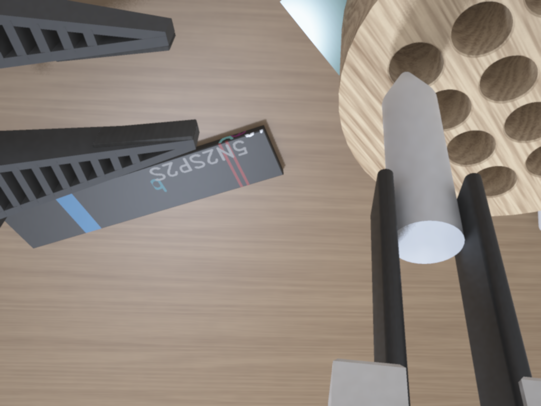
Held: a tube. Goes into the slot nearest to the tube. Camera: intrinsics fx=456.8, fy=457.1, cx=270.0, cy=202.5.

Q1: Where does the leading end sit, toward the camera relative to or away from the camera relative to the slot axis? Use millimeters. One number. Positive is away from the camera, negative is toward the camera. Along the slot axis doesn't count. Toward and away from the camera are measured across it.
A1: +1.9
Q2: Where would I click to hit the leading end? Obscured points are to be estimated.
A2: (405, 77)
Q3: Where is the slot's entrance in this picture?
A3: (415, 67)
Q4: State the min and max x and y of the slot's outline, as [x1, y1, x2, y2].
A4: [389, 43, 443, 89]
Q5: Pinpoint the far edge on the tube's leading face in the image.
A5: (406, 82)
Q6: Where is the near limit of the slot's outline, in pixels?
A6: (412, 44)
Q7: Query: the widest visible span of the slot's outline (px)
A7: 56
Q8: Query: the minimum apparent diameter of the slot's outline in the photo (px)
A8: 45
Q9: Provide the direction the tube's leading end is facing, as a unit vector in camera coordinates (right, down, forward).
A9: [0.12, -0.74, 0.66]
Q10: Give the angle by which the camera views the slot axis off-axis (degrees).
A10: 33
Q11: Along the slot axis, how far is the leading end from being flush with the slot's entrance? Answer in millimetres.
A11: 2.3 mm
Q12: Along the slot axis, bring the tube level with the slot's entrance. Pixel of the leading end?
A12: (405, 74)
